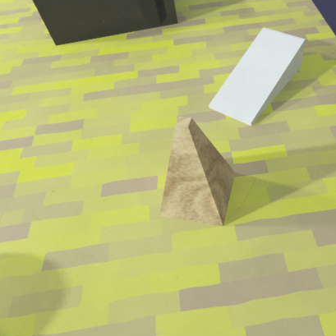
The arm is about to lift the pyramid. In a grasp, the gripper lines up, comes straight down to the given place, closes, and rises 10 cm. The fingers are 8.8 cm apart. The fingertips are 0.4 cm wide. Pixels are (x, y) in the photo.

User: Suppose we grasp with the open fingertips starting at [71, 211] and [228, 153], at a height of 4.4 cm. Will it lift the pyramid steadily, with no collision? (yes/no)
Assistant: no
